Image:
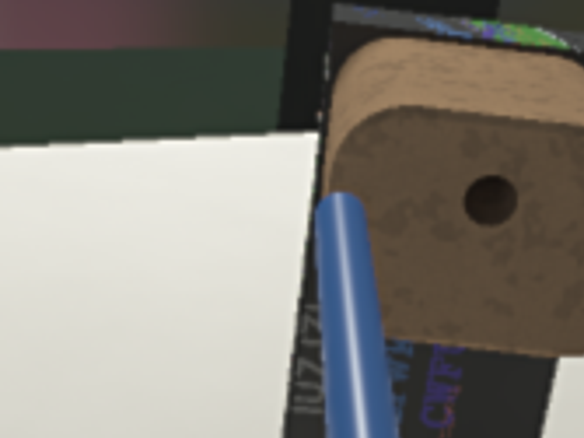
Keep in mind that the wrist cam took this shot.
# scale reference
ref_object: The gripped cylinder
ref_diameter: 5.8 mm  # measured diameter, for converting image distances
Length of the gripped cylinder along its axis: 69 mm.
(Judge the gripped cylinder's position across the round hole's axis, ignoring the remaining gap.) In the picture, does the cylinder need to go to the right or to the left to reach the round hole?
It needs to go to the right.

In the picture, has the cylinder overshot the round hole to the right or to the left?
It has overshot to the left.

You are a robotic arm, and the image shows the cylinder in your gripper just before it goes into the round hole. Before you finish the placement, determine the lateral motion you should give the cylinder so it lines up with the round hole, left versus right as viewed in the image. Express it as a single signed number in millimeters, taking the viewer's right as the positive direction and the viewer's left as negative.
+17.8 mm

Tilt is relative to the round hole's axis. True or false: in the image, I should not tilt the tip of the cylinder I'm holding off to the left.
True

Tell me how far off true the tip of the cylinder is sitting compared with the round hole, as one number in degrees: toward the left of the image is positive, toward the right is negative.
2°

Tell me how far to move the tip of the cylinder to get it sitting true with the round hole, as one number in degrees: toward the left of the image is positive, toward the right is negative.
-2°

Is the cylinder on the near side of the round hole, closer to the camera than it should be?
Yes

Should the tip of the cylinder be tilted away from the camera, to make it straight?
Yes

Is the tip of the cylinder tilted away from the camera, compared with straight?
No

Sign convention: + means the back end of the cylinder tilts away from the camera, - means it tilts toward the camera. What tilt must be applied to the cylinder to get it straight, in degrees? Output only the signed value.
-4
